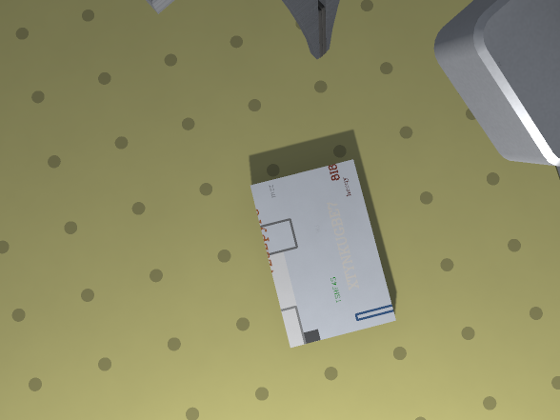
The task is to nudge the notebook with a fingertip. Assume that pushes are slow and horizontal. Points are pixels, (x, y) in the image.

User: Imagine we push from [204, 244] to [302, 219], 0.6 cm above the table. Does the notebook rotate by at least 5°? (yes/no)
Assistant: yes
